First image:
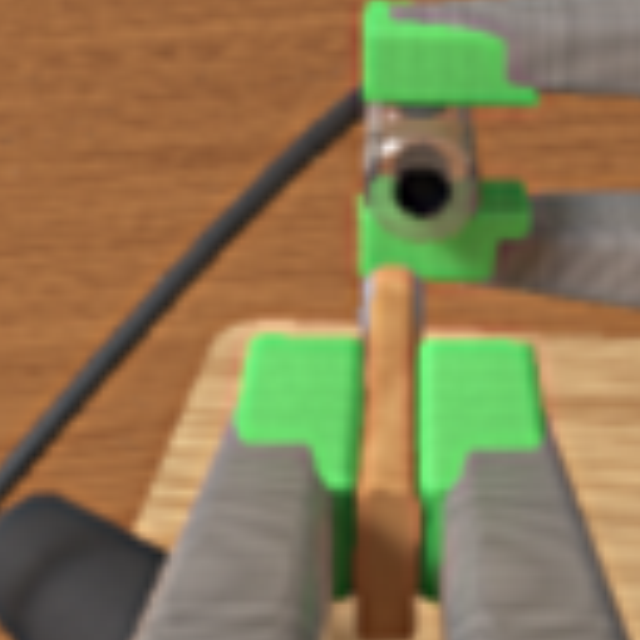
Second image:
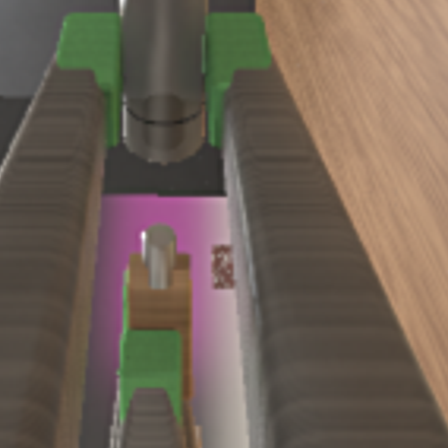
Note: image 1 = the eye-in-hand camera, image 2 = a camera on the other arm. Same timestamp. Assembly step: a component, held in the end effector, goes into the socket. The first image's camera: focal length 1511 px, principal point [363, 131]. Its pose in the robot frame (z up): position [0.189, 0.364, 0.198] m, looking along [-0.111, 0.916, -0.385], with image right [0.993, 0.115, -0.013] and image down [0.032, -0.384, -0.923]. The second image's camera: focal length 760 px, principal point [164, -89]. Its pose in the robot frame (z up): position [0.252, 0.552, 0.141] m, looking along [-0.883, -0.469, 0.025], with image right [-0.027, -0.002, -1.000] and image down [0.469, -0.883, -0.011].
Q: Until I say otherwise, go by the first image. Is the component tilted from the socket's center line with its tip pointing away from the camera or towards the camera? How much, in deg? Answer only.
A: 0°
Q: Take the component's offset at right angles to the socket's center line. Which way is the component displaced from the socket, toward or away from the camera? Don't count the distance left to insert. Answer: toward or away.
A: toward
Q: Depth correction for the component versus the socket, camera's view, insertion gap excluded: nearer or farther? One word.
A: farther
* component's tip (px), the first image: [393, 290]
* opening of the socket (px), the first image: [421, 192]
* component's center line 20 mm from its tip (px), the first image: [389, 444]
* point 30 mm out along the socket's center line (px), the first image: [424, 378]
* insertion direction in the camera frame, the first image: [0.03, -0.39, 0.92]
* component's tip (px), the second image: [159, 235]
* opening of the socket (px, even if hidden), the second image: [164, 137]
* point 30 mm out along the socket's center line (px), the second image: [164, 306]
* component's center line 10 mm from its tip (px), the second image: [159, 287]
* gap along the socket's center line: 19 mm
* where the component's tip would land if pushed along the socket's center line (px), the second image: [159, 125]
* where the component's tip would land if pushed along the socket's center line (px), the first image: [396, 185]
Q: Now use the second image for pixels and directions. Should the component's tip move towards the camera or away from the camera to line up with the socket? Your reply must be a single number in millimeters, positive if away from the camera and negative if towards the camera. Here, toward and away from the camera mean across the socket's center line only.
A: -2
